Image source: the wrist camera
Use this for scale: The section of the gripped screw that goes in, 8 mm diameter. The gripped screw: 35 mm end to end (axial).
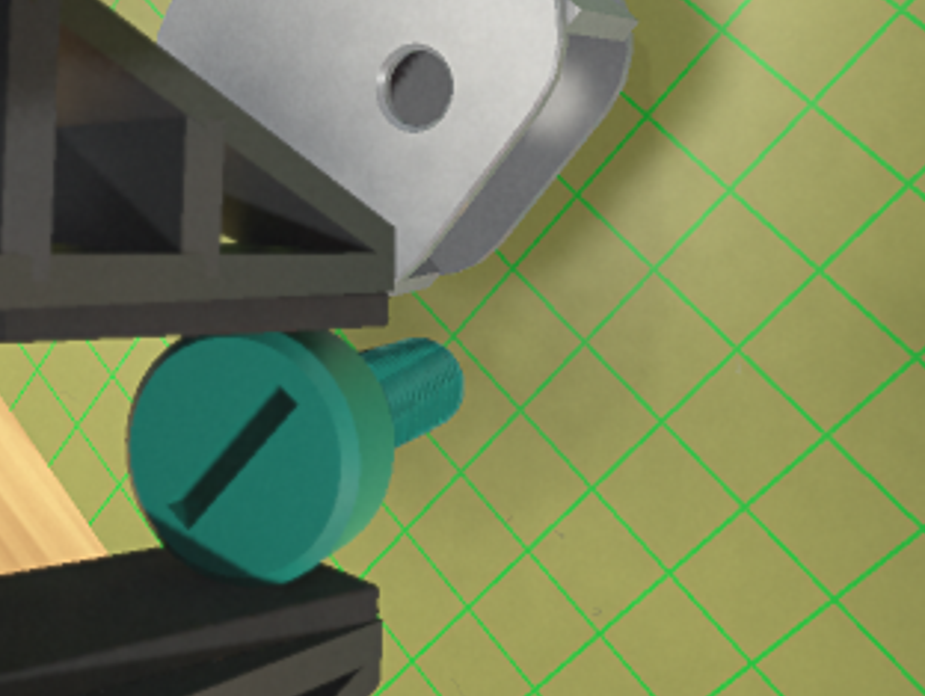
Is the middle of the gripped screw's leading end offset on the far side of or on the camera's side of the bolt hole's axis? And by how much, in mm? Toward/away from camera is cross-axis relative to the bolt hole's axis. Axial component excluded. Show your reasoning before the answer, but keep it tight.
Leading end at (421, 382), bolt hole at (413, 88)
Gap along the axis ≈ 30.3 mm
Pushed straight in, it lands at (562, 329)
Its miss has a component of 112.8 px towards the camera
Scale that way ≈ 8.21 px/mm
Offset = 112.8 / 8.21 = 13.7 mm
Final answer: 13.7 mm to the camera's side
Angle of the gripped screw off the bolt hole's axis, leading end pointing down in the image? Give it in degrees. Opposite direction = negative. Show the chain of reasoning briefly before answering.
Leading end at (421, 382)
30 mm back along its center line: (269, 441)
If it were straight, that would be at (188, 471)
The difference has a component of 27.5 px up in the image
At about 16.07 px/mm, that's 27.5 / 16.07 = 1.7 mm
Its back end leans asin(1.7 / 30) = 3° that way, so its leading end points down in the image
Final answer: 3
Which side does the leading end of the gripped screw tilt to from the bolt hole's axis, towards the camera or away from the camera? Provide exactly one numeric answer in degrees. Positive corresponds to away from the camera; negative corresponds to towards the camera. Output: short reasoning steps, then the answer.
If it were straight, the gripped screw would be seen about 32° from end-on
It's seen about 19° from end-on
Its back end leans 32 - 19 = 13° towards the camera, so its leading end points away from the camera
Final answer: 13
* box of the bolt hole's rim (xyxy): [380, 49, 447, 126]
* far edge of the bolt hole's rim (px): (381, 95)
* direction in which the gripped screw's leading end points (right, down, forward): [0.40, 0.03, 0.91]
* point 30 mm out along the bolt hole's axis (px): (252, 81)
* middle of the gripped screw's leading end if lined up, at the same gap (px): (249, 81)
